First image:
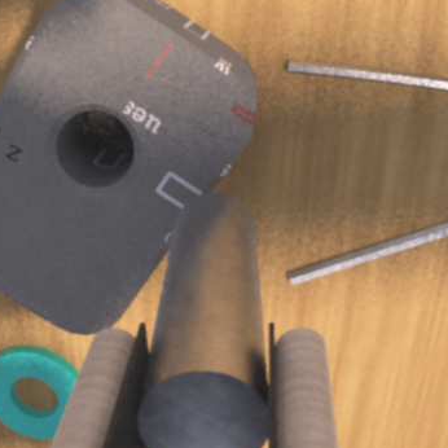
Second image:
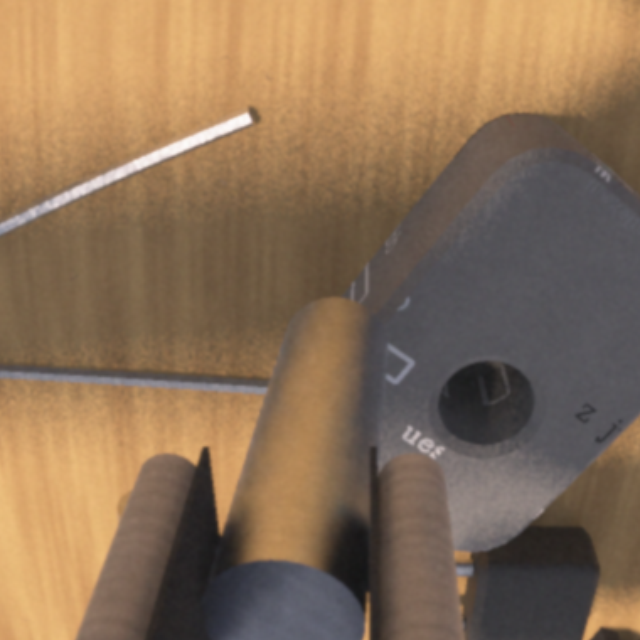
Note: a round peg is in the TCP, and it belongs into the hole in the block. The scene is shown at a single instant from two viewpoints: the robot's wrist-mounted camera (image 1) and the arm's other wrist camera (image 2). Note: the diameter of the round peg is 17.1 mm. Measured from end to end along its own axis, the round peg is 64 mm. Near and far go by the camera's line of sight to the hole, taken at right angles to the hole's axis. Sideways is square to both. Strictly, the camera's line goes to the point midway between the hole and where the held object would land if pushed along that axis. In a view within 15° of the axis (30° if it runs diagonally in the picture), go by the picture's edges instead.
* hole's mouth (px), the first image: (92, 152)
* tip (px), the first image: (215, 230)
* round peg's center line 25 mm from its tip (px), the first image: (211, 284)
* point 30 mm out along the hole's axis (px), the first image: (50, 200)
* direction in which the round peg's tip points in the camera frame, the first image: [-0.05, -0.51, 0.86]
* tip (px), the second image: (336, 345)
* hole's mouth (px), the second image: (487, 409)
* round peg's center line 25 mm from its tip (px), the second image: (320, 425)
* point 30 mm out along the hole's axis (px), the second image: (509, 509)
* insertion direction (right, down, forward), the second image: [0.00, -0.54, 0.84]
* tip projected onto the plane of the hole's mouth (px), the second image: (337, 328)
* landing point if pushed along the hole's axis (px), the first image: (217, 218)
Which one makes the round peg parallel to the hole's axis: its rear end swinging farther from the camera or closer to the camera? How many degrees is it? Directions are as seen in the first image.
2° farther
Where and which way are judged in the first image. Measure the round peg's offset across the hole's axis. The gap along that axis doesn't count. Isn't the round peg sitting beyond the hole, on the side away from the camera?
Yes
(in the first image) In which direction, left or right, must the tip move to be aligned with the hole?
left
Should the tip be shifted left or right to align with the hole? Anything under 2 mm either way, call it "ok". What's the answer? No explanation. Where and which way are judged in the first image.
left
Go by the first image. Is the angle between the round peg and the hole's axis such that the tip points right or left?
left
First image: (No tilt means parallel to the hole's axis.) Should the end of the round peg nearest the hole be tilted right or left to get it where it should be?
right
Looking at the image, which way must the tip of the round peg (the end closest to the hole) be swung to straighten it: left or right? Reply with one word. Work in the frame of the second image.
left
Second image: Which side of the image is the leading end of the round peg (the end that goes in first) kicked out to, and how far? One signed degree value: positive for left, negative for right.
-3°
